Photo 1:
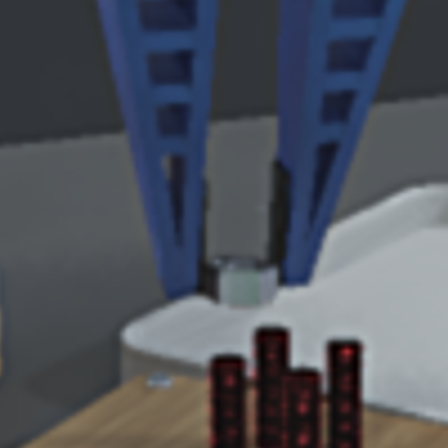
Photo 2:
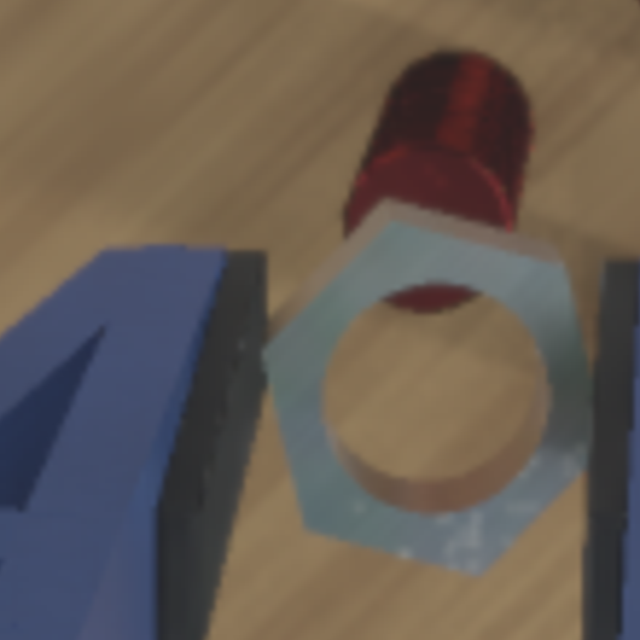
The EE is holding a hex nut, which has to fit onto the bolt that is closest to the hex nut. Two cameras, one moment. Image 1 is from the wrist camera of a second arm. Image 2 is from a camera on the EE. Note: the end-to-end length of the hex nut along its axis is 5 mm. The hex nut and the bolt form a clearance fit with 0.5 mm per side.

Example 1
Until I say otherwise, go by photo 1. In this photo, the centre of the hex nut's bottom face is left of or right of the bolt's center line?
right
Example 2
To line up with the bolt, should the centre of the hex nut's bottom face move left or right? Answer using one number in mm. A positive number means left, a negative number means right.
+1
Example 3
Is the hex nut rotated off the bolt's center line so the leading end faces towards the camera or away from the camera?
towards
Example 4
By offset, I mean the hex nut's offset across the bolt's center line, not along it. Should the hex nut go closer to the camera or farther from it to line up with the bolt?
Farther
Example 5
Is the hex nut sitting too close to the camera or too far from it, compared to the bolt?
Too close
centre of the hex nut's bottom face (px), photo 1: [237, 298]
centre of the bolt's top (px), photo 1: [228, 359]
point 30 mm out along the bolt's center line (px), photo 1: [226, 156]
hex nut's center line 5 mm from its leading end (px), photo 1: [239, 264]
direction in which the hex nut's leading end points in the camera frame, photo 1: [-0.08, 0.97, 0.24]
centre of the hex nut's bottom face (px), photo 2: [427, 368]
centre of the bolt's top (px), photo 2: [426, 230]
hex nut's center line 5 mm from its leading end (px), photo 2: [435, 397]
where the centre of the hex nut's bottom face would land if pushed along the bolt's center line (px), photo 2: [446, 295]
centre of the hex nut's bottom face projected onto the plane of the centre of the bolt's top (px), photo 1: [237, 363]
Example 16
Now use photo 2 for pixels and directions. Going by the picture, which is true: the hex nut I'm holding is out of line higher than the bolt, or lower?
lower
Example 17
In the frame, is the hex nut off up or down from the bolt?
down
